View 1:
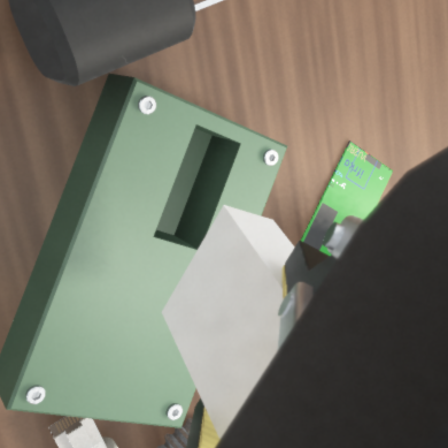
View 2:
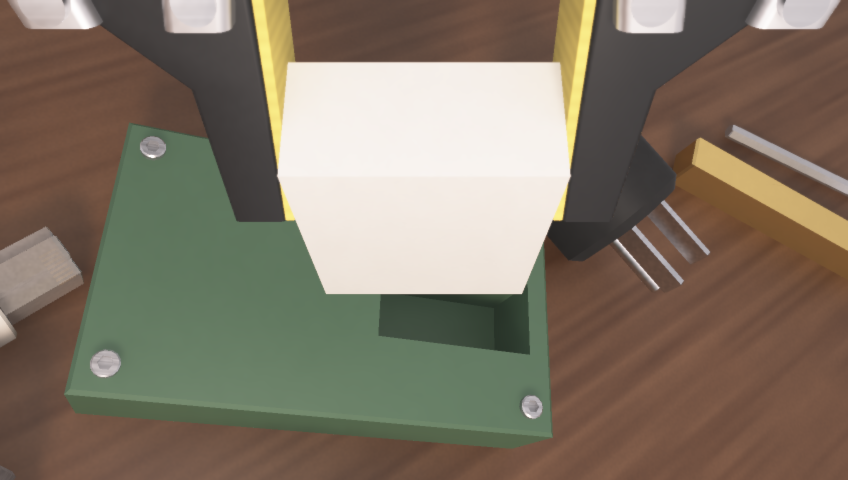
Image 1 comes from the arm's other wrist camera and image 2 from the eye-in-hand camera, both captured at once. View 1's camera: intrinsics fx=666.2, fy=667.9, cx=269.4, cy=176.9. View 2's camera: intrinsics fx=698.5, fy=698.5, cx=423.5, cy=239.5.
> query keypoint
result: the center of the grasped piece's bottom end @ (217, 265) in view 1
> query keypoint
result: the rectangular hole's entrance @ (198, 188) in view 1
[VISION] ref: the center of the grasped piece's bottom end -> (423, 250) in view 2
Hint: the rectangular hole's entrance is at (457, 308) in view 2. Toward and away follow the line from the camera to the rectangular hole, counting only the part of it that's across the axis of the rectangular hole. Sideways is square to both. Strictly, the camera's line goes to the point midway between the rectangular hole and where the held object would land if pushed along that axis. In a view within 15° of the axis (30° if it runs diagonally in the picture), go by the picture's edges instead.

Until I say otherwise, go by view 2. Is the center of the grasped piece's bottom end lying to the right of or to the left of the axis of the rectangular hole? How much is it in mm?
left, 16.0 mm

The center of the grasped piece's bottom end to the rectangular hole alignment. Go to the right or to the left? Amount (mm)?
right, 16.0 mm

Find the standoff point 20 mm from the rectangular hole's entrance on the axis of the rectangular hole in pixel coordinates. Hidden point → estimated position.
(497, 276)

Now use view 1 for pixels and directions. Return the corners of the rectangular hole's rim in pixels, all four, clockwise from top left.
(196, 124), (241, 143), (200, 250), (153, 236)

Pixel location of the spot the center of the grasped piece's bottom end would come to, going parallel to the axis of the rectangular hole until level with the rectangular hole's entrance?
(176, 240)

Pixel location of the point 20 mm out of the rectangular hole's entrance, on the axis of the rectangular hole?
(233, 204)

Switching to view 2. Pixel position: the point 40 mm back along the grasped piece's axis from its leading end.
(423, 129)

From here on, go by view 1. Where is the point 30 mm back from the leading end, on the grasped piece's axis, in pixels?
(266, 346)

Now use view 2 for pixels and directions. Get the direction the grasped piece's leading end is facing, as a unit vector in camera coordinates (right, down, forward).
[0.00, 0.38, 0.92]

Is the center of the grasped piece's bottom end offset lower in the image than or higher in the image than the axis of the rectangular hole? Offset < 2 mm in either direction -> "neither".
neither

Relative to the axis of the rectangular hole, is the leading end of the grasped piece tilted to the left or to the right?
right

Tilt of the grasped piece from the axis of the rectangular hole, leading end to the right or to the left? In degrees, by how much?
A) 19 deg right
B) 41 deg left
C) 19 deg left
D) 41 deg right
A

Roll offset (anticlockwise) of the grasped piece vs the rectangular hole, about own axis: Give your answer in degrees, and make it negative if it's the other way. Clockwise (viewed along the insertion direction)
2

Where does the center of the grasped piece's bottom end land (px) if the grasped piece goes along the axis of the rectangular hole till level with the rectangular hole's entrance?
(384, 294)
